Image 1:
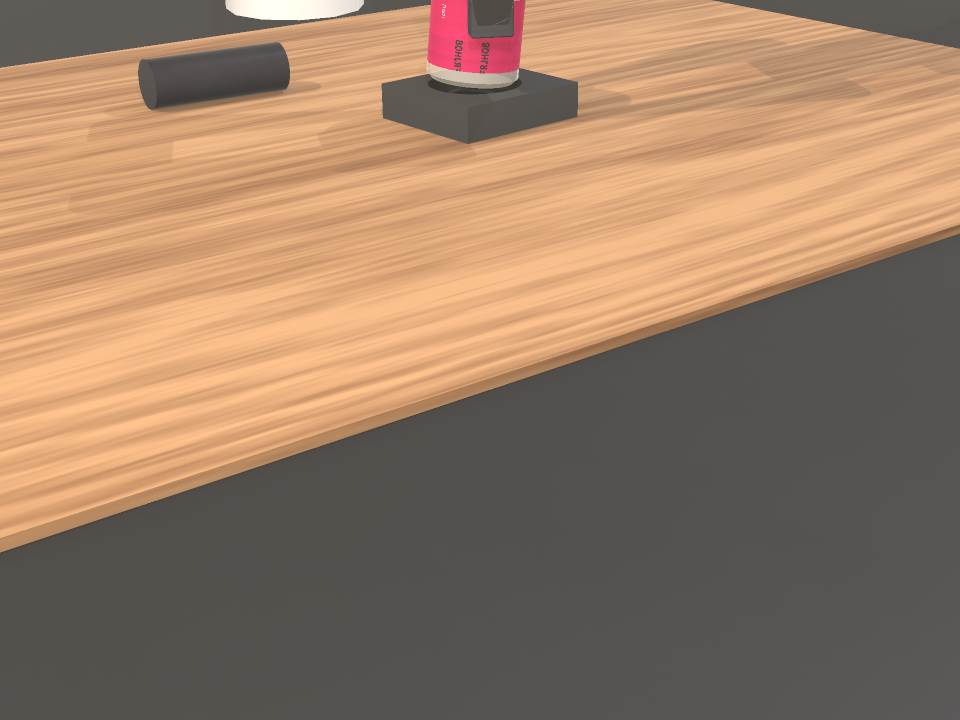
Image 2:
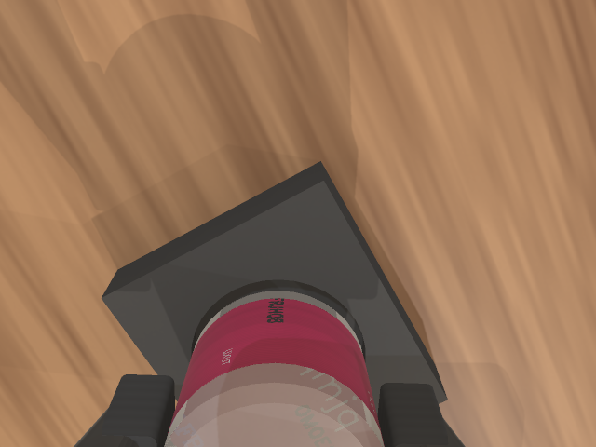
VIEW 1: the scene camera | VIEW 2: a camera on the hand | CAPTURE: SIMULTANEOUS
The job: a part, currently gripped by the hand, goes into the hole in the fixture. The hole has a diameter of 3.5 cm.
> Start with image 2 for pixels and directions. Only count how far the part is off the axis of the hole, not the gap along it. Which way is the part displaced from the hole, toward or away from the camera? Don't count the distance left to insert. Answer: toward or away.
away

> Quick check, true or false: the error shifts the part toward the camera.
False

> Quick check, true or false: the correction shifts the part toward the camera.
True

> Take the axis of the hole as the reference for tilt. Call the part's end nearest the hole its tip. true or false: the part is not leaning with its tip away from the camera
false
